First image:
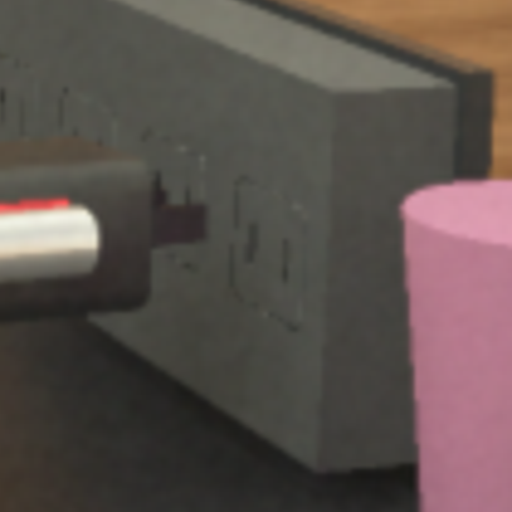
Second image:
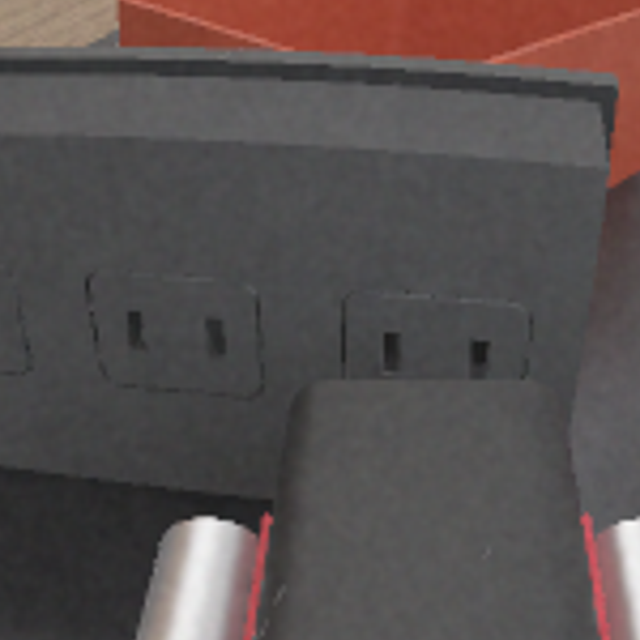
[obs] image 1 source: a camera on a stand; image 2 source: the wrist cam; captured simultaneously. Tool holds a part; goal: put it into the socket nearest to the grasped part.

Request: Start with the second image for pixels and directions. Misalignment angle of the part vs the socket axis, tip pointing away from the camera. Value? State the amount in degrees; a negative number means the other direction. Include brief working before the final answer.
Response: Tip at [426, 383]
30 mm back along its center line: [426, 558]
If it were straight, that would be at [401, 557]
The difference has a component of 1.9 px closer to the camera
At about 6.38 px/mm, that's 1.9 / 6.38 = 0.3 mm
Its back end leans asin(0.3 / 30) = 1° that way, so its tip points farther from the camera
Answer: 1
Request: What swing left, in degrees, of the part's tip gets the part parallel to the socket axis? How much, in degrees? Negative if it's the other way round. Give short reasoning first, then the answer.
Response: Tip at [426, 383]
30 mm back along its center line: [426, 558]
If it were straight, that would be at [401, 557]
The difference has a component of 24.9 px right
At about 9.57 px/mm, that's 24.9 / 9.57 = 2.6 mm
Its back end leans asin(2.6 / 30) = 5° that way, so its tip points left
Answer: -5
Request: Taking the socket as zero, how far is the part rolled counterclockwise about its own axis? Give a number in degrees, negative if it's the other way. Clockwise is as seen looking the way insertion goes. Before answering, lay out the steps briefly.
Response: Across its tip, its midline runs from [370, 383] to [482, 383]
Matched to the socket, that would run from [370, 381] to [482, 385]
So it's rolled about 2° counterclockwise
Answer: 2
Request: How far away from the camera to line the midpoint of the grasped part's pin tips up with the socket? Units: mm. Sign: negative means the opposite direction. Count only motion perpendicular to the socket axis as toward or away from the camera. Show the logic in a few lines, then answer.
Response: The second image: tip at [426, 383], socket at [434, 358]
The first image: tip at [186, 214], socket at [267, 252]
Let g be the gap along the axis, d the offset away from the second image's camera, and s the offset to the right in the second image
s ≈ -0.6 mm
In the second image it looks 3.3 mm out along the axis: 0.59 g + 0.8 d = 3.3
In the first image it looks 13.1 mm out along the axis: 0.89 g + 0.15 d - 0.42 s = 13.1
Solving: g = 15.7 mm, d = -7.4 mm
Answer: 7.4
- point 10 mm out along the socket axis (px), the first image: [215, 256]
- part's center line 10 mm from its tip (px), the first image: [135, 219]
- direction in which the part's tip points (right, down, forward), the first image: [0.89, -0.01, 0.46]
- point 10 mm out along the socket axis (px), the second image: [428, 401]
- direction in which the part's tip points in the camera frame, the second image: [0.00, -0.58, 0.82]
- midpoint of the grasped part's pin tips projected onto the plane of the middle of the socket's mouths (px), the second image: [436, 315]
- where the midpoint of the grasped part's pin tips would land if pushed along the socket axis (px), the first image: [269, 209]
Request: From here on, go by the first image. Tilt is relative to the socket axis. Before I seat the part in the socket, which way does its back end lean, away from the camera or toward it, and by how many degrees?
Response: Toward the camera, by 5 degrees.
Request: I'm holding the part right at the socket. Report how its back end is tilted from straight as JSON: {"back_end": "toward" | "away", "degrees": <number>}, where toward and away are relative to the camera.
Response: {"back_end": "toward", "degrees": 5}
